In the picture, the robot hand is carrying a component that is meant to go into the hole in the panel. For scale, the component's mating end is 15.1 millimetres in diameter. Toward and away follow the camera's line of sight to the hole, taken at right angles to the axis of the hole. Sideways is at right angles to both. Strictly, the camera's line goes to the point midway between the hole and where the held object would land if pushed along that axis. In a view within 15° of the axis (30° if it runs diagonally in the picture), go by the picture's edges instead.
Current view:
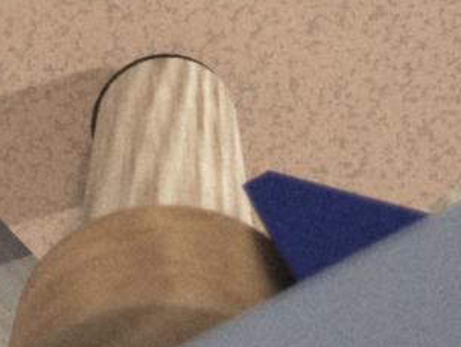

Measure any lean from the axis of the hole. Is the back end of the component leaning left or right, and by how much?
Left, 9°
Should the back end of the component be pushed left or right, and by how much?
Right, 9°
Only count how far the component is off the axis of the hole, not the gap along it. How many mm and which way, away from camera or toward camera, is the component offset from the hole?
1 mm toward the camera.
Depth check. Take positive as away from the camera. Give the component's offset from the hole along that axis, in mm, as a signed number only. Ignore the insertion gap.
-1
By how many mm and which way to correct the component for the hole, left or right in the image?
1 mm left
